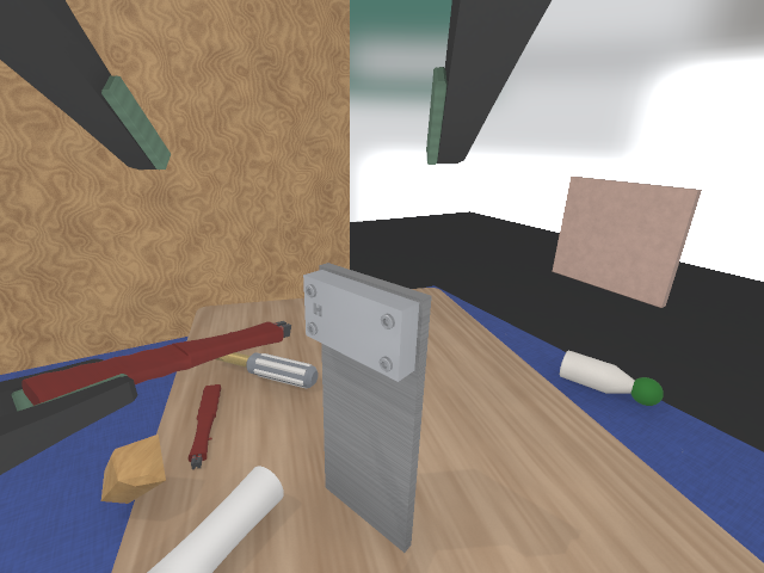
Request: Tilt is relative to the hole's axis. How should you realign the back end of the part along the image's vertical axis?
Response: Tilt it down
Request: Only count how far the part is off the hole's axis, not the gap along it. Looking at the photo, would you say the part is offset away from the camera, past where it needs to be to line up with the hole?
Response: Yes
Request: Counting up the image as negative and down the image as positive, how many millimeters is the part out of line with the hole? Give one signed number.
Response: +2.4 mm
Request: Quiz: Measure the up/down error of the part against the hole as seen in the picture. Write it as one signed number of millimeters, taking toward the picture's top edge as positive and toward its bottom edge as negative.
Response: -2.4 mm
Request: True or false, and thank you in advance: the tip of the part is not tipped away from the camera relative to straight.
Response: False
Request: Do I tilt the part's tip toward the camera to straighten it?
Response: Yes.
